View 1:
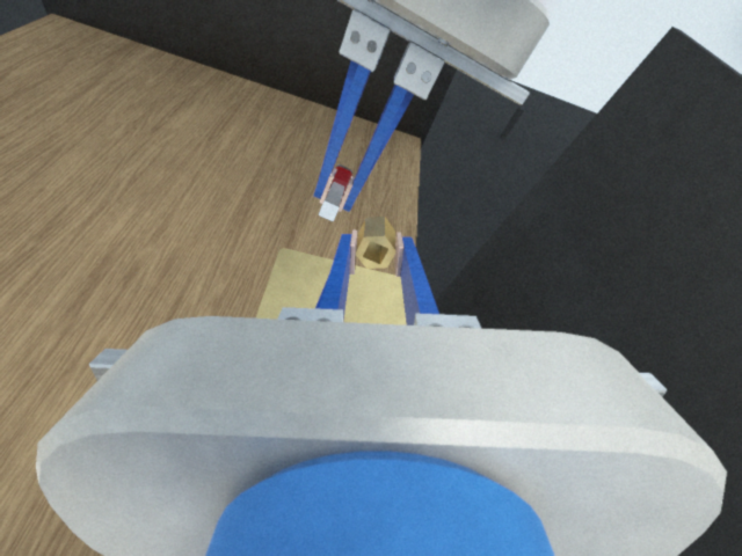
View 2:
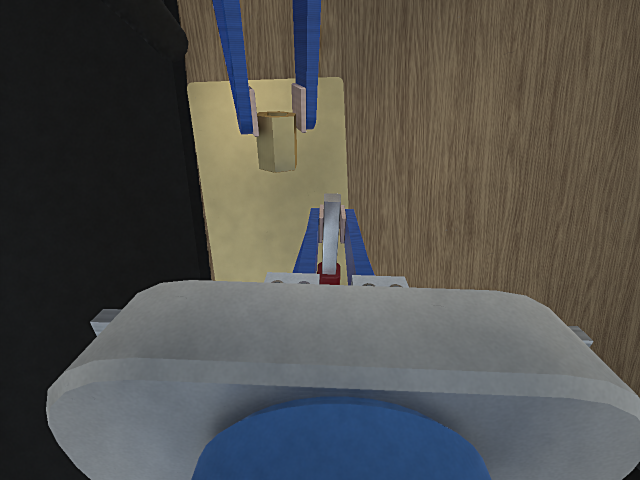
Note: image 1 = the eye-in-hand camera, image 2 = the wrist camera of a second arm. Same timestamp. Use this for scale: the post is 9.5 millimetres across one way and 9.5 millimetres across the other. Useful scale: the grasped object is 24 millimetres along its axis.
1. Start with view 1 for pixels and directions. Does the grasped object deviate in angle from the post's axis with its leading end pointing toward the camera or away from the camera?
Toward

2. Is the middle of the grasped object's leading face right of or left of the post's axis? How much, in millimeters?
Right, 29 mm

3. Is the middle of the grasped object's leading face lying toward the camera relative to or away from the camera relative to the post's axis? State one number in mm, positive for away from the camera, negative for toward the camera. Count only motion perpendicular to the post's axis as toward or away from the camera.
1
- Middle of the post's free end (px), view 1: (328, 211)
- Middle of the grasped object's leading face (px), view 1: (376, 231)
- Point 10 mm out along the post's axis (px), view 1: (326, 216)
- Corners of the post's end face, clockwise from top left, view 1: (324, 200), (339, 207), (333, 221), (318, 215)
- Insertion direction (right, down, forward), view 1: [0.00, -0.47, 0.88]
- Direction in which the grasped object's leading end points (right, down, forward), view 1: [0.04, -0.54, 0.84]
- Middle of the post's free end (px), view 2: (332, 197)
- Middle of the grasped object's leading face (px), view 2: (278, 166)
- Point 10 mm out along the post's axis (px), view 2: (333, 181)
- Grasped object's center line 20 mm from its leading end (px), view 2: (276, 124)
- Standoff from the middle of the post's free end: 20 mm
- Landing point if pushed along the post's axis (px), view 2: (281, 202)
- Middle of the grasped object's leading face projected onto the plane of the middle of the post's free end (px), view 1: (376, 220)
